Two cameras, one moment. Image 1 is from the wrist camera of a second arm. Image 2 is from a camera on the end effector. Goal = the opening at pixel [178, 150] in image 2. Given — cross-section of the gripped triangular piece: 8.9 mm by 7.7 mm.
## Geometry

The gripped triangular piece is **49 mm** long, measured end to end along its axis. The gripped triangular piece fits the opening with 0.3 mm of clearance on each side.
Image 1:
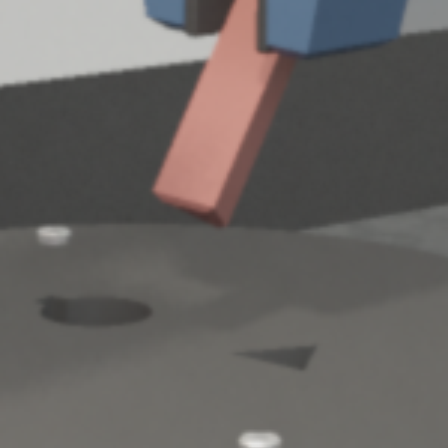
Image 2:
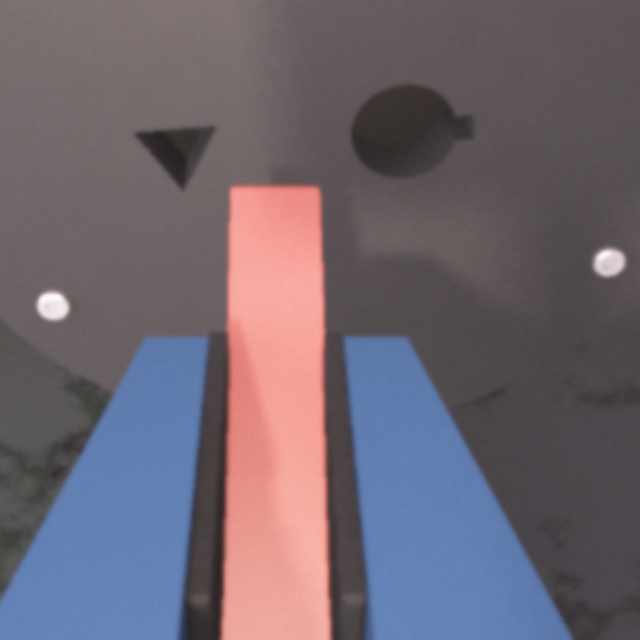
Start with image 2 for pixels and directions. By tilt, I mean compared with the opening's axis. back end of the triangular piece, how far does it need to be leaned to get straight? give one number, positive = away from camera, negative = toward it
-31.9°

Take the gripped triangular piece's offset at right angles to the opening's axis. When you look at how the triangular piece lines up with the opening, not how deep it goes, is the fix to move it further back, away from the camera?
Yes

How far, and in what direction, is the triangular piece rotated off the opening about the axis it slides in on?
4.0 degrees clockwise

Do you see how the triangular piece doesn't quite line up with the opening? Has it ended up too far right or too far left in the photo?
It's ended up too far right.

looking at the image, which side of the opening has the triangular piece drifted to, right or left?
right

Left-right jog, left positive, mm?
10.9 mm
